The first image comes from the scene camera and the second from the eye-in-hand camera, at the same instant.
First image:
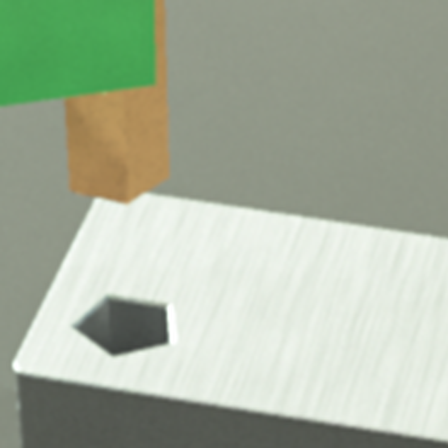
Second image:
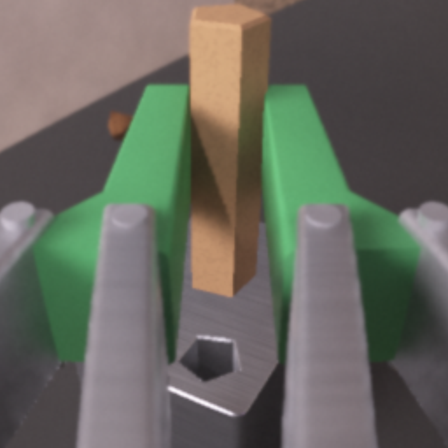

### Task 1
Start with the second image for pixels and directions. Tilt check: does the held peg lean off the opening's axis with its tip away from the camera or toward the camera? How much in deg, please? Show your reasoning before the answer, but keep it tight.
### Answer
If it were straight, the held peg would be seen about 50° from end-on
It's seen about 49° from end-on
Its top leans 50 - 49 = 1° toward the camera, so its tip points away from the camera
Answer: away, 1°

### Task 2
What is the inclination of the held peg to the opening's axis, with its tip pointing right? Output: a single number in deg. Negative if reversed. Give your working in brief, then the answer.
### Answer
Tip at (221, 277)
50 mm back along its center line: (225, 78)
If it were straight, that would be at (220, 76)
The difference has a component of 5.7 px right
At about 5.16 px/mm, that's 5.7 / 5.16 = 1.1 mm
Its top leans asin(1.1 / 50) = 1° that way, so its tip points left
Answer: -1

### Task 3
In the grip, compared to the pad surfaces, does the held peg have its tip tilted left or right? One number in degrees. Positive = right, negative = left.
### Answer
-1

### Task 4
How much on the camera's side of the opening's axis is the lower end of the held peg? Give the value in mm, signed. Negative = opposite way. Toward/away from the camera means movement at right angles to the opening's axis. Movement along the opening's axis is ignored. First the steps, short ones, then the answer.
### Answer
The second image: tip at (221, 277), opening at (210, 357)
The first image: tip at (116, 178), opening at (127, 324)
Let g be the gap along the axis, d the offset away from the second image's camera, and s the offset to the right in the second image
s ≈ 3.0 mm
In the second image it looks 18.7 mm out along the axis: 0.67 g + 0.74 d - 0.01 s = 18.7
In the first image it looks -1.0 mm across the axis (right is positive): 0.97 d + 0.22 s = -1.0
Solving: g = 29.8 mm, d = -1.7 mm
Answer: +1.7

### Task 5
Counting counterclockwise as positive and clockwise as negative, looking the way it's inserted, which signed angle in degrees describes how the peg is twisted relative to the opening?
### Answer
27°

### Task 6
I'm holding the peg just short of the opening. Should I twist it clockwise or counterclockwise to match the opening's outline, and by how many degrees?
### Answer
Clockwise, 27 degrees.

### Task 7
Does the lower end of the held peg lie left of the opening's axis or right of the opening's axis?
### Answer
right

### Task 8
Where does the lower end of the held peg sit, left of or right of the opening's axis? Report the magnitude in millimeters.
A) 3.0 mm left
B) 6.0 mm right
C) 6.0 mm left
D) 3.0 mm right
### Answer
D
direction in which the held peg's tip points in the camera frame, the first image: [-0.06, 0.70, 0.71]
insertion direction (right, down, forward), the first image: [-0.06, 0.72, 0.70]
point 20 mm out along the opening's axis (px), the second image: (209, 302)
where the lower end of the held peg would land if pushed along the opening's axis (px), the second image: (221, 361)
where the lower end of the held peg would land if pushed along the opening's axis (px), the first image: (121, 336)

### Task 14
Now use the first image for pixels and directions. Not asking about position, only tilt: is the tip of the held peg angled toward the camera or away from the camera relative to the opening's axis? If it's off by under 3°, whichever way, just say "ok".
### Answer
ok

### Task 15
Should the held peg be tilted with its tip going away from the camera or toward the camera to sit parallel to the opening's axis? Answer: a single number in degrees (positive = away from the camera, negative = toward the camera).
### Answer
-1
